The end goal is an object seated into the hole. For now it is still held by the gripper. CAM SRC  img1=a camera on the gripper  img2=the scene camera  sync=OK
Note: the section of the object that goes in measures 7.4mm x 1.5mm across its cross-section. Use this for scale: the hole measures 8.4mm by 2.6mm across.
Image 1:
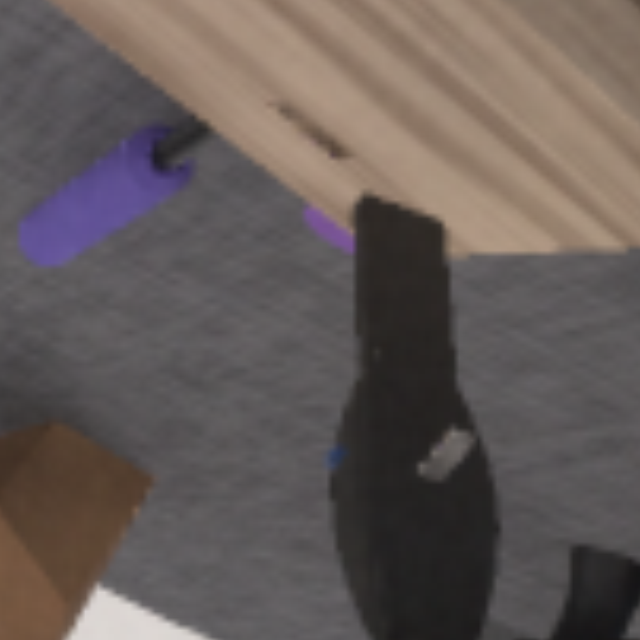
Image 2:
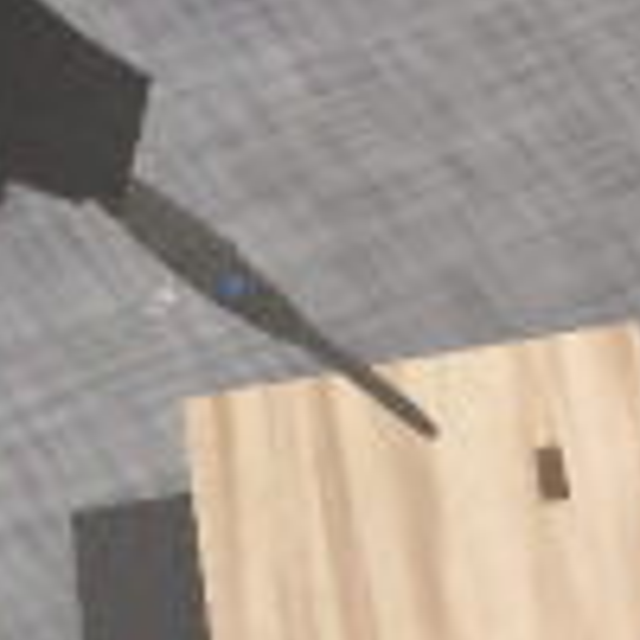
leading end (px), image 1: [398, 212]
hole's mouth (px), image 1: [312, 133]
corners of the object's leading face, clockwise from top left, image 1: [361, 190], [444, 220], [435, 233], [352, 203]
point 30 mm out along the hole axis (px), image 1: [169, 455]
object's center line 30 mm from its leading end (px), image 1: [415, 509]
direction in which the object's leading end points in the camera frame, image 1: [-0.02, -0.55, 0.84]
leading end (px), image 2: [421, 420]
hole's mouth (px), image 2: [550, 472]
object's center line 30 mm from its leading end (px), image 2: [187, 246]
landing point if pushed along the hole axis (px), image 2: [433, 471]
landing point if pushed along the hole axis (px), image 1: [426, 145]
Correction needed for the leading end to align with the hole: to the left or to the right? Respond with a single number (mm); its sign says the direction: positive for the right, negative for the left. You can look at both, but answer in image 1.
-9
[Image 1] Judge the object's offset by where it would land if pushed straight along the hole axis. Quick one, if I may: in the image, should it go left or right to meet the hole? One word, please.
left
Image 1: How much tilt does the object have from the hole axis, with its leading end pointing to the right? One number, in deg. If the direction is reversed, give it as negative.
-16
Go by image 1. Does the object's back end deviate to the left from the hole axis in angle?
no
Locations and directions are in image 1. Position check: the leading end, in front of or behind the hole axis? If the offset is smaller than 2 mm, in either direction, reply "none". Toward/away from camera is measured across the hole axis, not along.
in front
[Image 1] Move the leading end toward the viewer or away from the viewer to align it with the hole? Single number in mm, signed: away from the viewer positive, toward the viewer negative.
7
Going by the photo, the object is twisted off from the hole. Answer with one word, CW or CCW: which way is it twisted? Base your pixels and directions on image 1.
CCW
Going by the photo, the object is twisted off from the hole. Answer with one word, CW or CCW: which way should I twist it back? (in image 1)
CW
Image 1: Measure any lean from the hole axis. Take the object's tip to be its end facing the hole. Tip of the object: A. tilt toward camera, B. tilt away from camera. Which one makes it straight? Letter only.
A
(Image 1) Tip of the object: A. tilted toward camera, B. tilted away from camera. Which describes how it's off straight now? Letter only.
B
